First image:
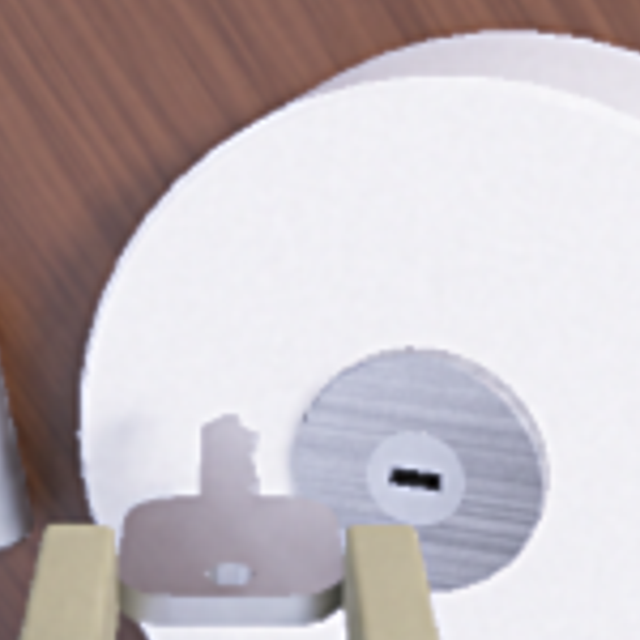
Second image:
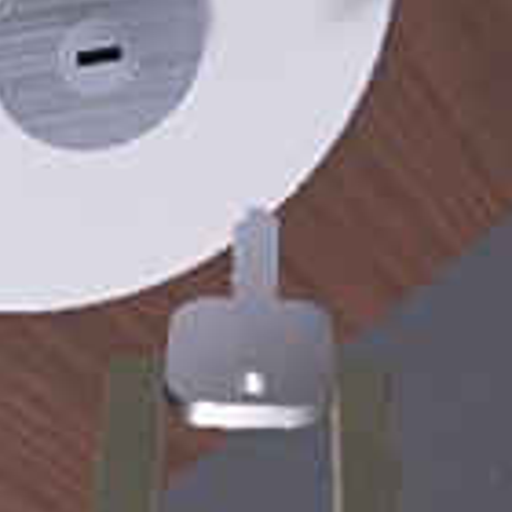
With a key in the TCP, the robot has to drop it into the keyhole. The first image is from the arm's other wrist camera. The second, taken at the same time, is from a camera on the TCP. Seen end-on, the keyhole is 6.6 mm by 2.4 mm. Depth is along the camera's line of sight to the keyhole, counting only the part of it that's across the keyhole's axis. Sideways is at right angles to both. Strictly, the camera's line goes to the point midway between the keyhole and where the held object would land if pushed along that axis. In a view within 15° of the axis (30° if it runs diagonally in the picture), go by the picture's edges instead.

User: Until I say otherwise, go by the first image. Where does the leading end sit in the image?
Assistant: (230, 423)
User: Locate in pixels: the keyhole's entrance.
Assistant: (415, 478)
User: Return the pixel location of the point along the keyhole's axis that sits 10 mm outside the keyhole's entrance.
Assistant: (393, 511)
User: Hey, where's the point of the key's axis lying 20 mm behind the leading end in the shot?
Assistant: (230, 503)
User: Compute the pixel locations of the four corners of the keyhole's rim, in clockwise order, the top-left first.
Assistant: (389, 466), (442, 473), (441, 491), (389, 484)
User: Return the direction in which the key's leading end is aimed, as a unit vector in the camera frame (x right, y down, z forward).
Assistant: [0.00, -0.46, 0.89]
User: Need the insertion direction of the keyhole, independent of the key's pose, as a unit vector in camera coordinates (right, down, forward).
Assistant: [0.35, -0.42, 0.84]
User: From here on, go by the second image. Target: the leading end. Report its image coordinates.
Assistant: (254, 212)
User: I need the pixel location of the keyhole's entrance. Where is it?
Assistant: (99, 56)
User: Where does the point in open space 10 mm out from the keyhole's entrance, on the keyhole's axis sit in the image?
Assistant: (118, 90)
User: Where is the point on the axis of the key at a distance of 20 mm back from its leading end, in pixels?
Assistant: (252, 301)
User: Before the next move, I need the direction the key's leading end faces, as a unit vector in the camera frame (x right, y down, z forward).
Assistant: [0.05, -0.67, 0.74]
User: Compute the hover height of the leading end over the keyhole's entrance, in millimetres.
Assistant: 24
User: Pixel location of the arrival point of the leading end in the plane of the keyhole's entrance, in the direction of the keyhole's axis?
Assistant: (201, 125)
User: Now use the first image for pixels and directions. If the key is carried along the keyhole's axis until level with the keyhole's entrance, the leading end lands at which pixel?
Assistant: (300, 354)
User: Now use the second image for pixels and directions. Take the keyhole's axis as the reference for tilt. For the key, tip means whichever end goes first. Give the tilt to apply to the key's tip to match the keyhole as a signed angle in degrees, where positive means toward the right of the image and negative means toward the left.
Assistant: -18°
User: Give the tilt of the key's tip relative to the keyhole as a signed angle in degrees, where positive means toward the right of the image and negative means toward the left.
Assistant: +18°
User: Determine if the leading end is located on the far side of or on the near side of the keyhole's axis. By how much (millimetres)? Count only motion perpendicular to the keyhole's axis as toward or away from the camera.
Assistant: 19 mm to the far side
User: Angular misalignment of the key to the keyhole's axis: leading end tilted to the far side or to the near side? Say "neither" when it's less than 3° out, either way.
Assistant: far side
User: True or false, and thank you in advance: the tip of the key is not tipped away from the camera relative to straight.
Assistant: False
